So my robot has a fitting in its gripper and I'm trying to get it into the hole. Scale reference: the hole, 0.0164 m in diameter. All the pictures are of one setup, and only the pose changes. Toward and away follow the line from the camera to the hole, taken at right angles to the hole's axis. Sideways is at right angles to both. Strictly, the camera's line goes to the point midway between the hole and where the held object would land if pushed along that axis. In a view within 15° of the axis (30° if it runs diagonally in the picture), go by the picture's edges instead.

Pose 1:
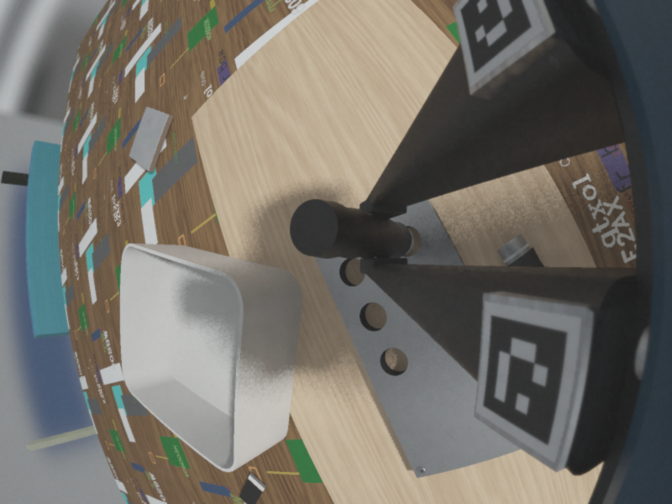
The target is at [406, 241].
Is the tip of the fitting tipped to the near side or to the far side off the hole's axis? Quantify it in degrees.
0.0 degrees
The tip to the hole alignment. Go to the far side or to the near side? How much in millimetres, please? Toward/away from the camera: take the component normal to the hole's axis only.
0.3 mm to the near side
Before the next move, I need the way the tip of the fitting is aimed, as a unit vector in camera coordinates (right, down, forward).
[0.48, 0.02, 0.88]

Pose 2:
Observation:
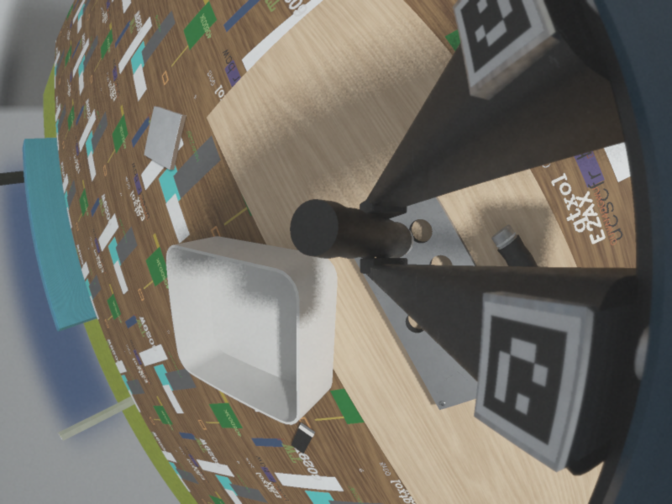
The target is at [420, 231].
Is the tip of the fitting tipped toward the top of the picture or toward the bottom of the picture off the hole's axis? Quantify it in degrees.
11.2 degrees down
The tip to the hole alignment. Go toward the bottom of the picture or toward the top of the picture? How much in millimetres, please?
2.6 mm down
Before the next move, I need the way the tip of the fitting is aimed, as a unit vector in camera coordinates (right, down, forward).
[0.48, 0.02, 0.88]

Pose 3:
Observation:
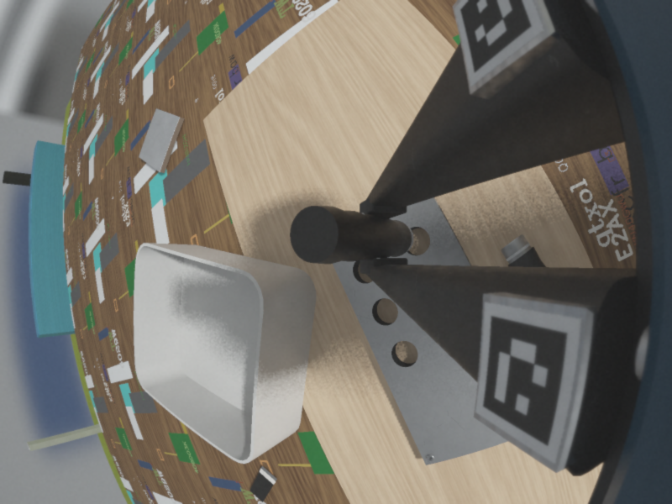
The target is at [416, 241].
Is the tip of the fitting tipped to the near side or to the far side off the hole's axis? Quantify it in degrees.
0.4 degrees to the far side
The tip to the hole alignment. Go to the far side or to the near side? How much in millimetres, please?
2.1 mm to the near side
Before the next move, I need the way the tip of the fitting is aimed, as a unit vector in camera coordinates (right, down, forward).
[0.48, -0.02, 0.88]

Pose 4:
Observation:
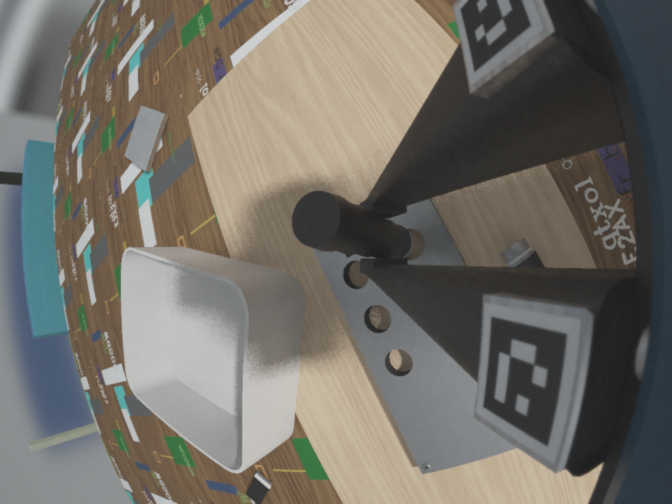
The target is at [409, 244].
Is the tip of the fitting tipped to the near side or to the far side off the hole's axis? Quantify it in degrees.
0.1 degrees to the near side
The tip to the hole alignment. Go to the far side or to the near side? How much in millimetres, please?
2.5 mm to the near side
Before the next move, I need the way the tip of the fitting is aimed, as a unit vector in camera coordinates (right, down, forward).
[0.47, 0.07, 0.88]

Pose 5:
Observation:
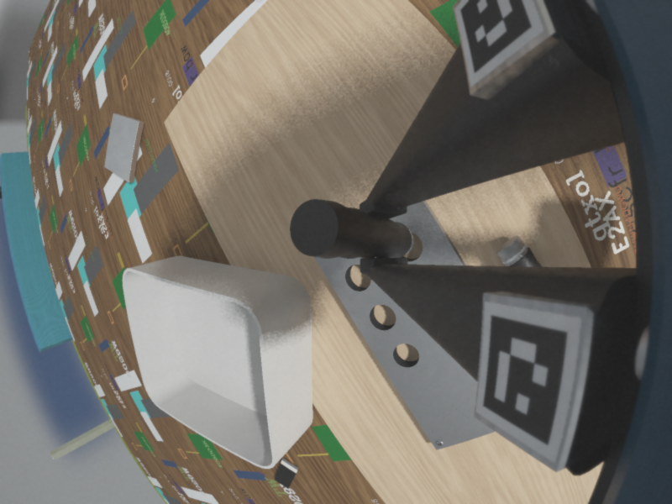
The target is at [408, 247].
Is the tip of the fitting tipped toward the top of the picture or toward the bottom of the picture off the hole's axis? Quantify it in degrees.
10.9 degrees down
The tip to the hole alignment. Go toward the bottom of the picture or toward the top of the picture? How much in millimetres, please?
5.6 mm down
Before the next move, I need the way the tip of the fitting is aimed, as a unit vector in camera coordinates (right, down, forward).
[0.48, 0.02, 0.88]

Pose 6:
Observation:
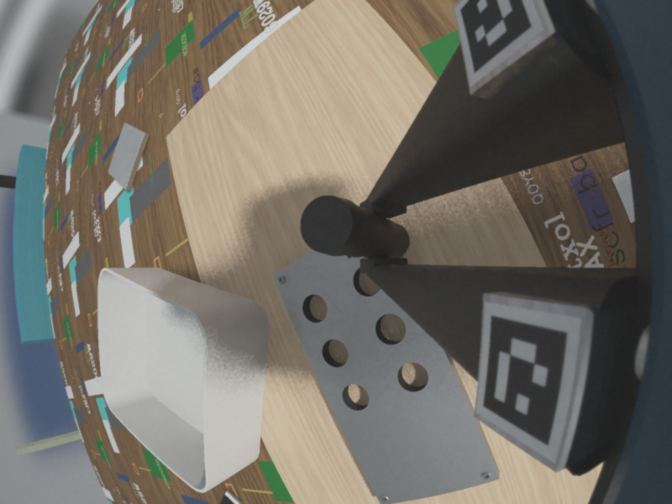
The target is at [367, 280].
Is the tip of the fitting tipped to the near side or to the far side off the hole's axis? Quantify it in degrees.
2.5 degrees to the far side
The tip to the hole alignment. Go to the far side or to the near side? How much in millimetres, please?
15.9 mm to the far side
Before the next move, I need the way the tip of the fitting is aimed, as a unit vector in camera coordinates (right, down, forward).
[0.42, 0.04, 0.91]

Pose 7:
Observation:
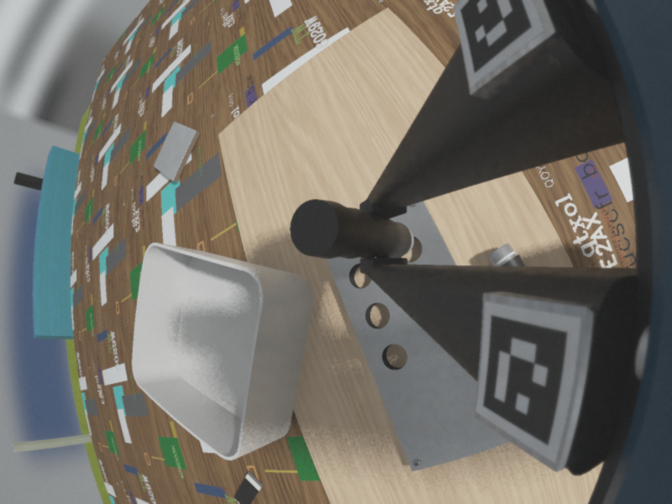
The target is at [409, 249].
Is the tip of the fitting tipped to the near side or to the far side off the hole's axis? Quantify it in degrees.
3.5 degrees to the far side
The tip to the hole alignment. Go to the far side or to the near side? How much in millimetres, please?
5.4 mm to the far side
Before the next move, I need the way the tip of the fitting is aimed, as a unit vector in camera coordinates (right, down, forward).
[0.48, 0.02, 0.88]

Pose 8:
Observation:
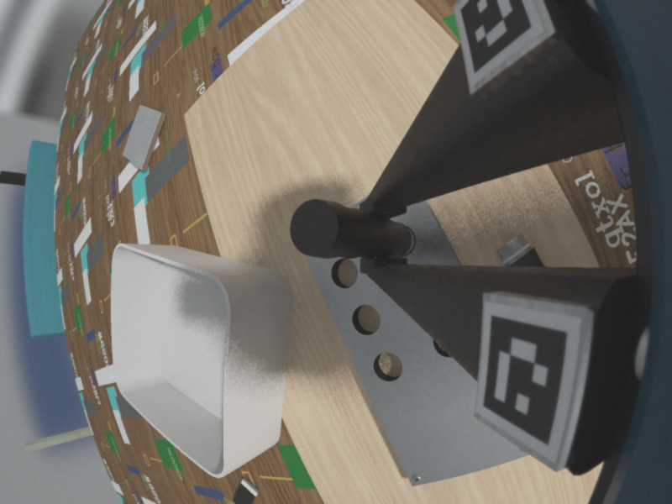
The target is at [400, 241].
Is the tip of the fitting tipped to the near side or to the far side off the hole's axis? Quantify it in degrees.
0.0 degrees
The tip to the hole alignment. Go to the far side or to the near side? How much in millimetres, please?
0.0 mm
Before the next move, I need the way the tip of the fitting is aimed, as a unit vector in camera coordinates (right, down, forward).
[0.48, 0.02, 0.88]
